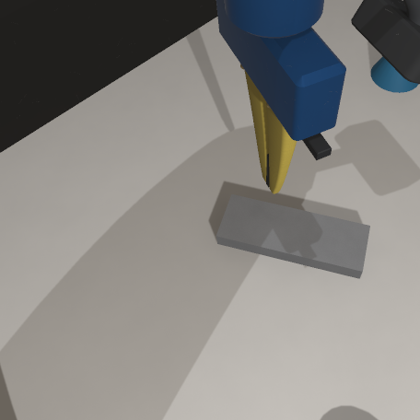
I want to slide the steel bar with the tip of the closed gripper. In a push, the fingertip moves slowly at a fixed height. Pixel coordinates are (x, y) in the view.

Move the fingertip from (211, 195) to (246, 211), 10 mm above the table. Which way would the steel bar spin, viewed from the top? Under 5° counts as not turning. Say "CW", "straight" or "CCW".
straight
